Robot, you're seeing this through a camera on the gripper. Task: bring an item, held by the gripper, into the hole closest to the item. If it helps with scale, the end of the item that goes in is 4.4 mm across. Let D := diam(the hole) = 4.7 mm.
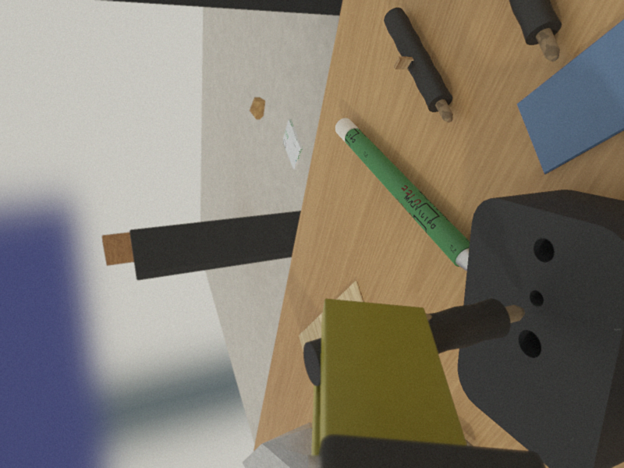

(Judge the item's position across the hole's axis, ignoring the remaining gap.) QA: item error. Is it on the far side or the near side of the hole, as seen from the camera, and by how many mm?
Far side, 3 mm

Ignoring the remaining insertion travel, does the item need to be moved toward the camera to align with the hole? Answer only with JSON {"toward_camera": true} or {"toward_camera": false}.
{"toward_camera": true}

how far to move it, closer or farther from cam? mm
closer, 3 mm

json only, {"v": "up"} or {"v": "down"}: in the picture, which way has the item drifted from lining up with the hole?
{"v": "down"}

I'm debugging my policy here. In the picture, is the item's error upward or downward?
Downward

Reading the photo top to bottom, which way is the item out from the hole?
Toward the bottom
